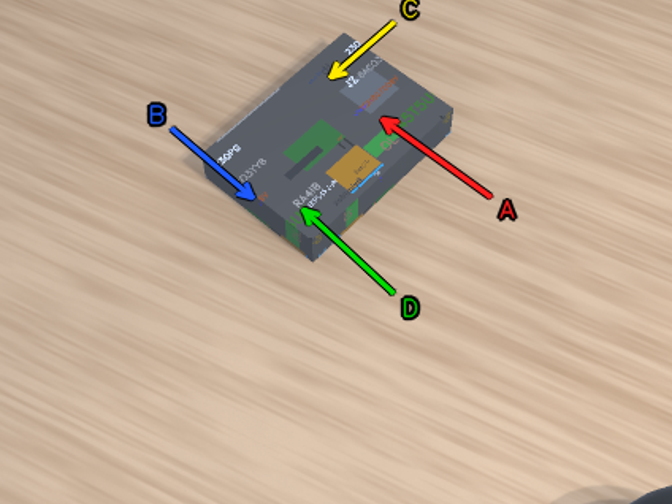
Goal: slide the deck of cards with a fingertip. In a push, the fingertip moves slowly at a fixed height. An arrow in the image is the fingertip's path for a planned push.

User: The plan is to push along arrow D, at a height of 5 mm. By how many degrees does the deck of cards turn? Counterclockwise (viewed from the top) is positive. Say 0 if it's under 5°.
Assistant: -19
